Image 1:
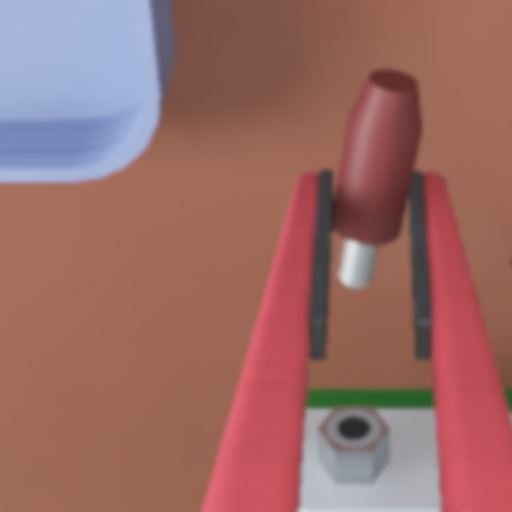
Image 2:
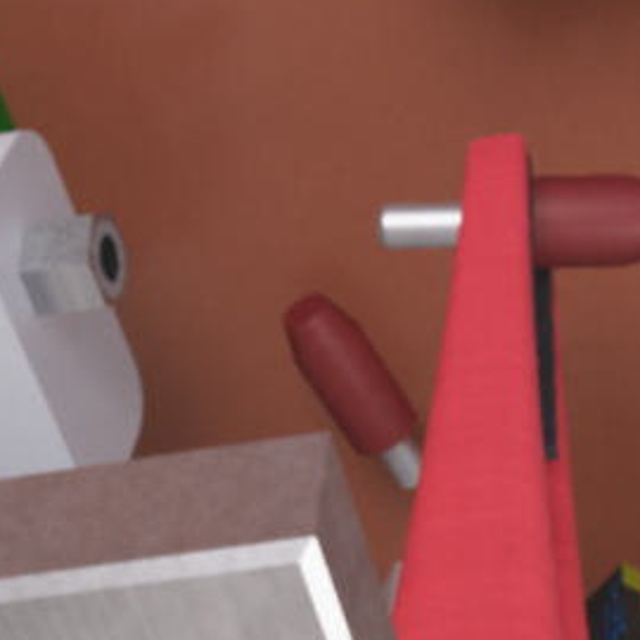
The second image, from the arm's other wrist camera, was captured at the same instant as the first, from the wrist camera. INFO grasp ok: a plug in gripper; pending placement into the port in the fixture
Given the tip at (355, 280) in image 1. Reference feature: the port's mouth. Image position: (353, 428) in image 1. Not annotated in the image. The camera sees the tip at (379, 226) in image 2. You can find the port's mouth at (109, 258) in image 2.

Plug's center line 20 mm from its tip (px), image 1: (375, 176)
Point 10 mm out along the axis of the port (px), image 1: (353, 388)
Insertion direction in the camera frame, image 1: [0.00, 0.83, 0.56]
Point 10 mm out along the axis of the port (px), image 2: (186, 248)
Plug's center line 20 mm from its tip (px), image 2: (545, 222)
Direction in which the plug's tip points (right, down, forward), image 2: [-1.00, 0.02, 0.02]
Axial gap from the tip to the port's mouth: 34.5 mm
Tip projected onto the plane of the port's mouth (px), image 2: (109, 263)
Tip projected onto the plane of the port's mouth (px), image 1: (356, 429)
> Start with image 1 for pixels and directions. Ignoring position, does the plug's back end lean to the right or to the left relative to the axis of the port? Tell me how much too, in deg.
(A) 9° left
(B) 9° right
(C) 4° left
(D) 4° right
B
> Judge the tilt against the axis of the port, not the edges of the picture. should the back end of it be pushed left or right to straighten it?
left
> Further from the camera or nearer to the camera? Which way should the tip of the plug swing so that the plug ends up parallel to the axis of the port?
Further
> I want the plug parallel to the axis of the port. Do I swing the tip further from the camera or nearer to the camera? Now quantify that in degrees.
2° further
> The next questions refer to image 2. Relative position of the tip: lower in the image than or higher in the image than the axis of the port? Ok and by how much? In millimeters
0.6 mm lower
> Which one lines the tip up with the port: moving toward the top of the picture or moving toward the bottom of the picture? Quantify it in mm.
0.6 mm up
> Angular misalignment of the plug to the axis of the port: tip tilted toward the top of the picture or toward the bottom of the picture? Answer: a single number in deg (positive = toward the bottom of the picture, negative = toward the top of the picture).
-6
